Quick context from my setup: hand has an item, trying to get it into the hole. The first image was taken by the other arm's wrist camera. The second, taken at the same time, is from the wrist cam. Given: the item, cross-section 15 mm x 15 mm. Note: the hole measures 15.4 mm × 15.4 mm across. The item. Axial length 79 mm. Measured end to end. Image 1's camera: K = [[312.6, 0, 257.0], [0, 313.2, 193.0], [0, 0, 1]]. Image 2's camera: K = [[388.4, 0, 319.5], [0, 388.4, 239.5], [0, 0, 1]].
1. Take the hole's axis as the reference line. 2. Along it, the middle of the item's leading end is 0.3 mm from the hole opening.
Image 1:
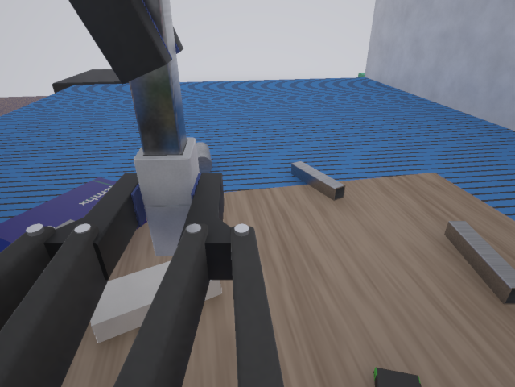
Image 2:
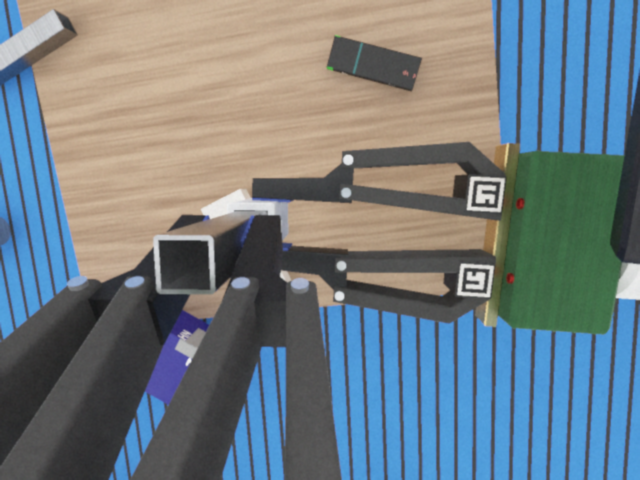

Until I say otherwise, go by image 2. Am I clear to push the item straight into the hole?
Yes. It's lined up and straight, so slide it straight in.
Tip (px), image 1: (166, 146)
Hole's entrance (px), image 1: (166, 147)
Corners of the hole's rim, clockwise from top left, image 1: (151, 140), (187, 140), (182, 155), (142, 155)
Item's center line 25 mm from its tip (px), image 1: (156, 83)
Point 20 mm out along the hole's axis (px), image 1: (158, 98)
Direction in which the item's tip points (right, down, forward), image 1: [0.00, 0.85, 0.53]
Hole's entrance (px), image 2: (251, 227)
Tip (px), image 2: (251, 227)
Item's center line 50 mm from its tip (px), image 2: (218, 246)
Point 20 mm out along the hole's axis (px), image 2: (240, 233)
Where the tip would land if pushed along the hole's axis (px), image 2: (251, 227)
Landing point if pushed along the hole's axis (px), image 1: (166, 147)
